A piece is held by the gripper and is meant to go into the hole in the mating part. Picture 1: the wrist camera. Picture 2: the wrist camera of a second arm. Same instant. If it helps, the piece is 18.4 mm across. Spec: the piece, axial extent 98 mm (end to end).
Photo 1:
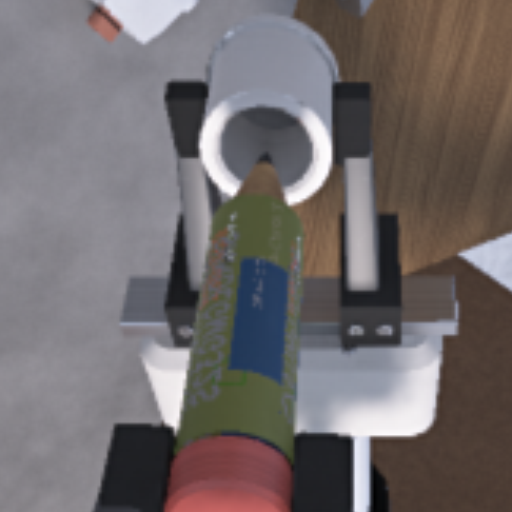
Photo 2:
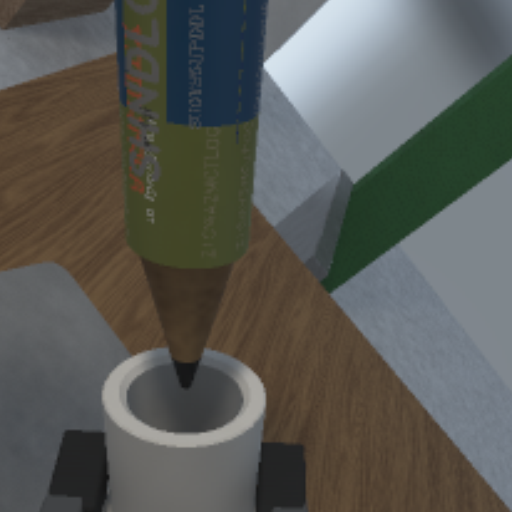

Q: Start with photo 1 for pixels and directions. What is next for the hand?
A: It's lined up and straight, so push it straight in.
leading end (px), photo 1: [265, 156]
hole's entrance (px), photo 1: [266, 153]
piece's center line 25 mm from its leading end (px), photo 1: [258, 224]
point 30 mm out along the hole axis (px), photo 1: [257, 236]
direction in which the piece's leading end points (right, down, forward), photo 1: [-0.04, -0.76, 0.65]
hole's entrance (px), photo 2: [185, 391]
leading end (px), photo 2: [185, 385]
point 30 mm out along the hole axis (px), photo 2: [188, 233]
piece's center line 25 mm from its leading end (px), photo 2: [187, 256]
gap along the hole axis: 1.2 mm
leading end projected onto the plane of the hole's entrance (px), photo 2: [185, 391]
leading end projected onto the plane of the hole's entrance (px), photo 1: [266, 153]
